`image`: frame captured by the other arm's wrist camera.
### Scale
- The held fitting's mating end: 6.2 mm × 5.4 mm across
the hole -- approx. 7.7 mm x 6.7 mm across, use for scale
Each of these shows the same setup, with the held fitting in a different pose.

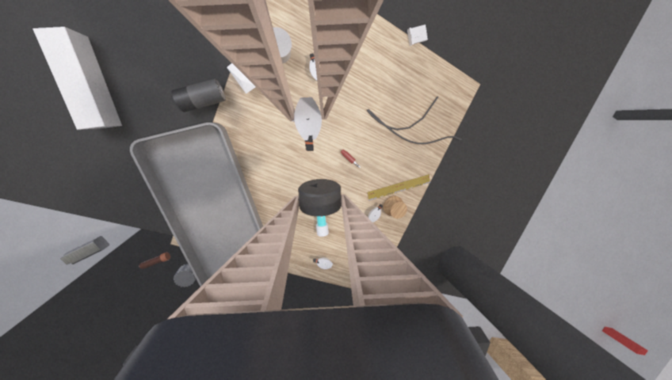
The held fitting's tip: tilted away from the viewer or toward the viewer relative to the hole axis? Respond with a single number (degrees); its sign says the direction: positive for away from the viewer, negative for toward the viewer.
-1.7

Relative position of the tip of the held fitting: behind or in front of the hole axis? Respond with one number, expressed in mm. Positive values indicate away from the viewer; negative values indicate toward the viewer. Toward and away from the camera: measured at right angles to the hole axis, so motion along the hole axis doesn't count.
-4.0

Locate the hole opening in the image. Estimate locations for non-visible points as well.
(314, 185)

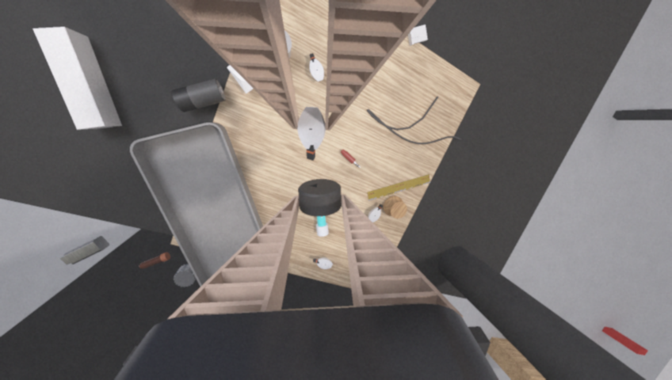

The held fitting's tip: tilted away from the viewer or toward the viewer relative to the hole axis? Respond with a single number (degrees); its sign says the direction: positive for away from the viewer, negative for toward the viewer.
2.6

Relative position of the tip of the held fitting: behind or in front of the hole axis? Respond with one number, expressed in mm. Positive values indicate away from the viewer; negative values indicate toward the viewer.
-6.1

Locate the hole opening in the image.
(314, 185)

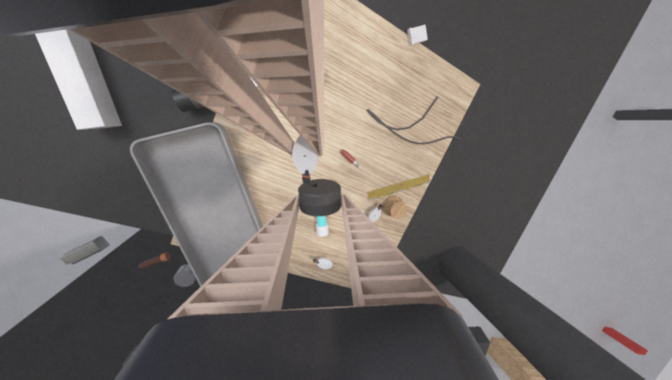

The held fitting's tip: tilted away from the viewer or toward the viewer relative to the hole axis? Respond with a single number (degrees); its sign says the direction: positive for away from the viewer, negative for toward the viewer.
0.0

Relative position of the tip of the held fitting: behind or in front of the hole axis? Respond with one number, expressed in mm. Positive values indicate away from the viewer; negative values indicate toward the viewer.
-2.0

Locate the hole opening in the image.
(314, 185)

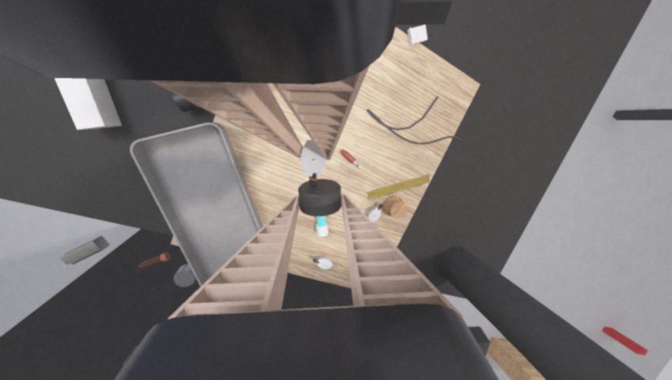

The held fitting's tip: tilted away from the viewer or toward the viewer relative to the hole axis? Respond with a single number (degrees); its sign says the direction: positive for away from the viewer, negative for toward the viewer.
2.4

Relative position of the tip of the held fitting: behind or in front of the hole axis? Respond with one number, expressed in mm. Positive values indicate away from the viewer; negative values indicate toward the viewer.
-0.4

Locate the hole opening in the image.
(314, 185)

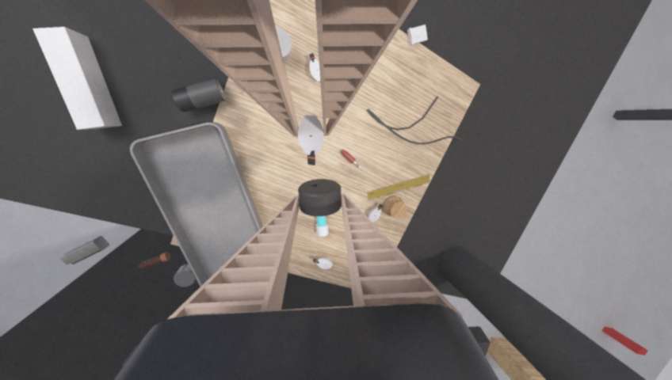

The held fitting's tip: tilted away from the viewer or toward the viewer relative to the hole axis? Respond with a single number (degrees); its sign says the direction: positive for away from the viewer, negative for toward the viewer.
0.0

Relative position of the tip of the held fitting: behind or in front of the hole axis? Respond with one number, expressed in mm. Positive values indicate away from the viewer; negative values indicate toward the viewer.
0.0

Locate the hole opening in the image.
(314, 185)

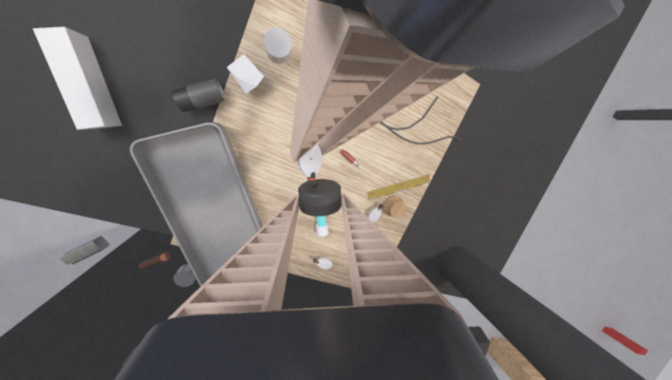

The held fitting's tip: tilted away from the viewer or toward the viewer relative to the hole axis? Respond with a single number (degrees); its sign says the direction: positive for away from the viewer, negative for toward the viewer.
0.2

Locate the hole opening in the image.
(314, 185)

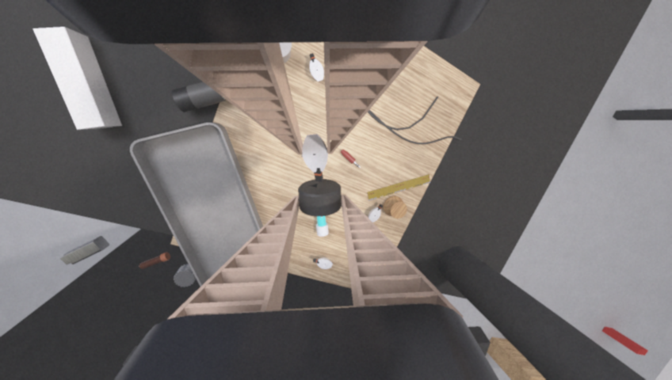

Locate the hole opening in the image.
(314, 185)

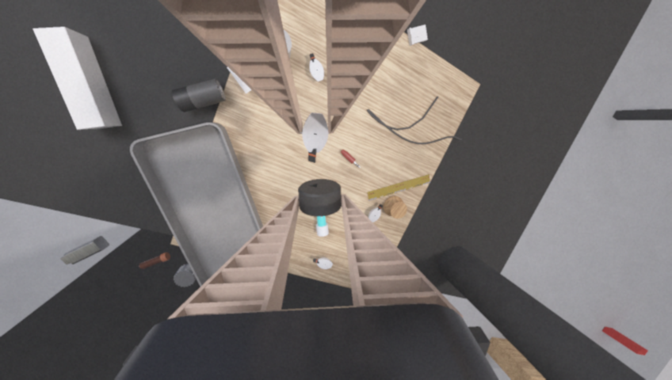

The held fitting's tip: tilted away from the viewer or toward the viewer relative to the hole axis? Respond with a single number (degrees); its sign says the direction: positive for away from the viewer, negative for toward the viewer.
5.6

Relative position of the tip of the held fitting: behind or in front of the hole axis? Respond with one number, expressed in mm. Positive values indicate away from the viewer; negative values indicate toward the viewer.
1.7

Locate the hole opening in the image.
(314, 185)
